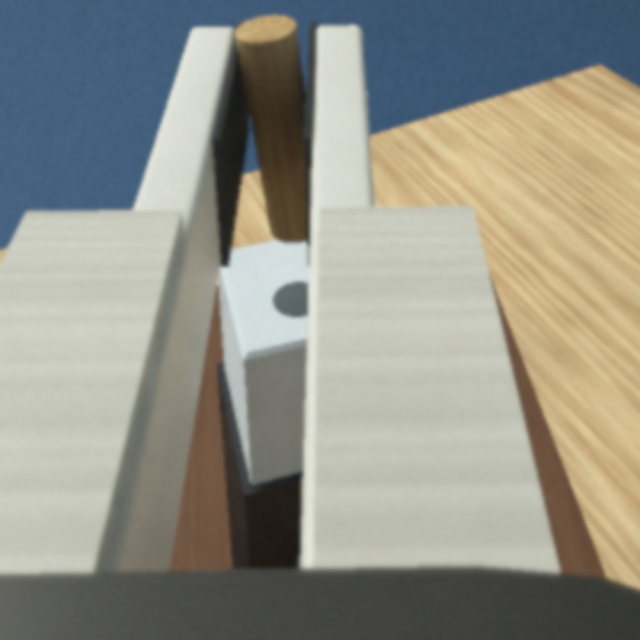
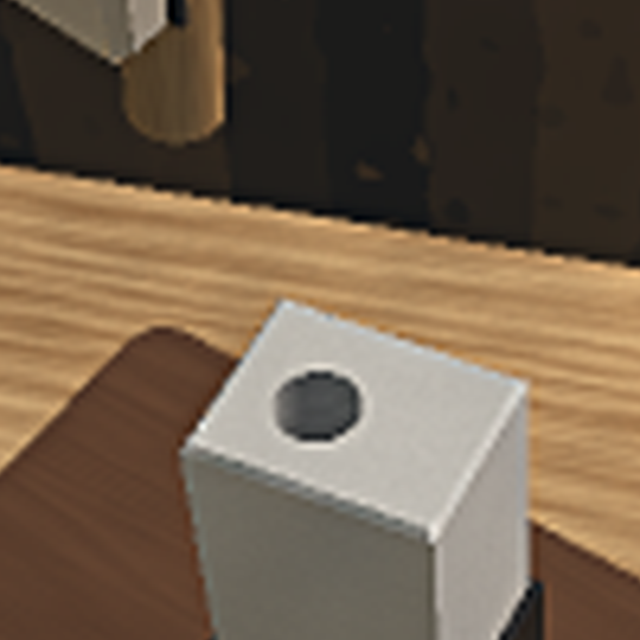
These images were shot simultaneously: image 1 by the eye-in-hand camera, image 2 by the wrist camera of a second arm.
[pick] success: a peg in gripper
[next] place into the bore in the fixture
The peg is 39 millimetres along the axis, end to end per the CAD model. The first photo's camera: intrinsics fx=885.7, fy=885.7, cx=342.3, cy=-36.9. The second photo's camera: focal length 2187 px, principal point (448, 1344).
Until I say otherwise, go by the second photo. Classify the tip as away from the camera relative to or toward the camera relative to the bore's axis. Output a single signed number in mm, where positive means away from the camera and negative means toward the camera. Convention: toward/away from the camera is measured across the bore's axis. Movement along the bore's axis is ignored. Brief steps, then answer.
The second photo: tip at (175, 110), bore at (317, 406)
The first photo: tip at (297, 225), bore at (297, 299)
Let g be the gap along the axis, d the offset away from the second photo's camera, and s the offset to the right in the second photo
s ≈ -10.8 mm
In the second photo it looks 29.1 mm out along the axis: 0.7 g + 0.71 d + 0.02 s = 29.1
In the first photo it looks 12.4 mm out along the axis: 0.73 g - 0.49 d + 0.47 s = 12.4
Solving: g = 31.1 mm, d = 10.6 mm
Answer: 10.6
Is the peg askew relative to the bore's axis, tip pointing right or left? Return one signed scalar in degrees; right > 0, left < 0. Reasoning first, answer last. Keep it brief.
Tip at (175, 110)
10 mm back along its center line: (169, 14)
If it were straight, that would be at (160, 19)
The difference has a component of 9.7 px right
At about 10.2 px/mm, that's 9.7 / 10.2 = 1.0 mm
Its upper end leans asin(1.0 / 10) = 6° that way, so its tip points left
Answer: -6
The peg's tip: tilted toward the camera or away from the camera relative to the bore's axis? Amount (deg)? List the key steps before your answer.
Tip at (175, 110)
10 mm back along its center line: (169, 14)
If it were straight, that would be at (160, 19)
The difference has a component of 4.1 px away from the camera
At about 7.18 px/mm, that's 4.1 / 7.18 = 0.6 mm
Its upper end leans asin(0.6 / 10) = 3° that way, so its tip points toward the camera
Answer: Toward, 3°
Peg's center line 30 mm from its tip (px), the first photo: (273, 78)
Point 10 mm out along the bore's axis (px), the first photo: (296, 260)
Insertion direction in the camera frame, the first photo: [0.01, 0.93, 0.38]
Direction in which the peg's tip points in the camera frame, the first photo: [0.12, 0.93, 0.36]
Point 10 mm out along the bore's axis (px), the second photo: (309, 337)
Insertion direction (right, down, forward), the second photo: [0.03, 0.36, 0.93]
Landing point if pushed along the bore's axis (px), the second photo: (213, 348)
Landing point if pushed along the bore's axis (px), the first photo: (301, 355)
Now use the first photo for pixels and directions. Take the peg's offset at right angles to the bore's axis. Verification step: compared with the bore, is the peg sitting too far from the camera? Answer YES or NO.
NO
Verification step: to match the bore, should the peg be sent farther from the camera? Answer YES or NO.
YES
